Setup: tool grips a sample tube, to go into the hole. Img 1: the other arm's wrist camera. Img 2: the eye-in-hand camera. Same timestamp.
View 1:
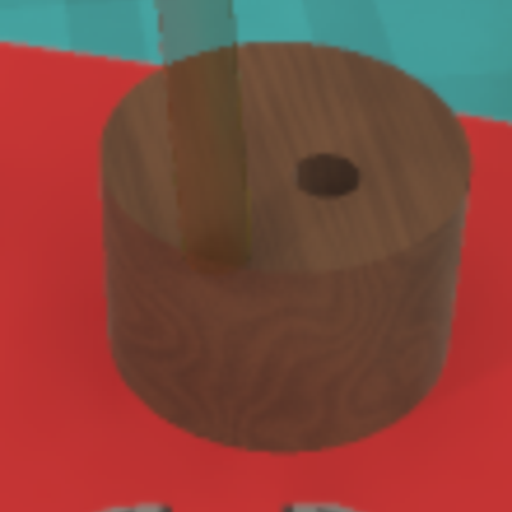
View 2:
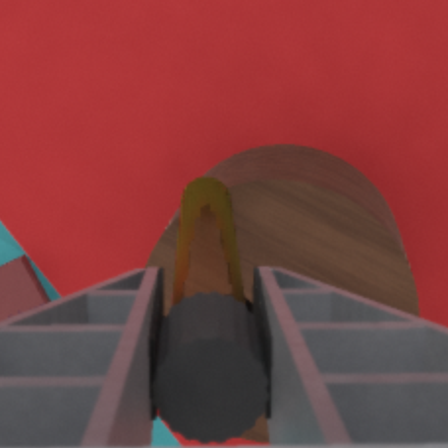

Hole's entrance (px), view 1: [326, 175]
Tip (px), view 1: [218, 257]
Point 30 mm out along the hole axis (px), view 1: [336, 15]
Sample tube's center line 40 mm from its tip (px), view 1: [195, 15]
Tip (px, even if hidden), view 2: [206, 199]
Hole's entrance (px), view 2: [232, 317]
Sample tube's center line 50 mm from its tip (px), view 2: [208, 283]
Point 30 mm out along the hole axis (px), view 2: [215, 381]
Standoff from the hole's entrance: 0.8 mm
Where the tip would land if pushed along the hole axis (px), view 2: [206, 198]
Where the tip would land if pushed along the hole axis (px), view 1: [218, 261]
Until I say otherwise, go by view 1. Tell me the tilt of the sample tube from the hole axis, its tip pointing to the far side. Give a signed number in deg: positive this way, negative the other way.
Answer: -6
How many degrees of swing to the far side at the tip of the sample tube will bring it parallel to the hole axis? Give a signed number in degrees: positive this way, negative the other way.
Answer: 6
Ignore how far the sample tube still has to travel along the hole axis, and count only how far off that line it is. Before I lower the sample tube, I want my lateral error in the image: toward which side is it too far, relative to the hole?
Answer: The left.
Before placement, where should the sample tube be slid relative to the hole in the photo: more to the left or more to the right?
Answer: It should be slid more to the right.
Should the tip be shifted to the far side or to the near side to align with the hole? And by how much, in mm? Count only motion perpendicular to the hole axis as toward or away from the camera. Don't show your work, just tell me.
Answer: Far side, 20.7 mm
